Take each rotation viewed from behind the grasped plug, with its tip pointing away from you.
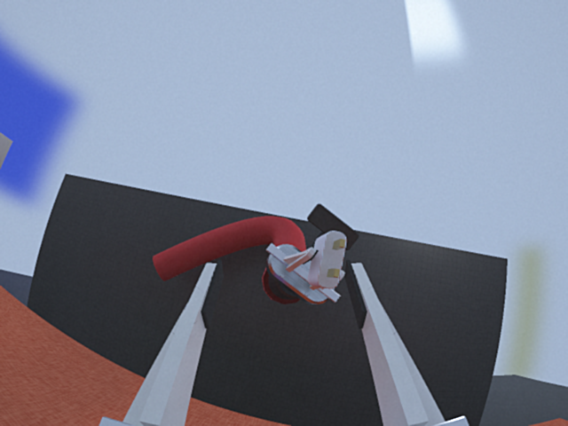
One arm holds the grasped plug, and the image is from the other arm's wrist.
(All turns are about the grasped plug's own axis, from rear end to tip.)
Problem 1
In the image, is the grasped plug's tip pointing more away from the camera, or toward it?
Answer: toward
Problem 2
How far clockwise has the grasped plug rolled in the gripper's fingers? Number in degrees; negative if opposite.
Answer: 25
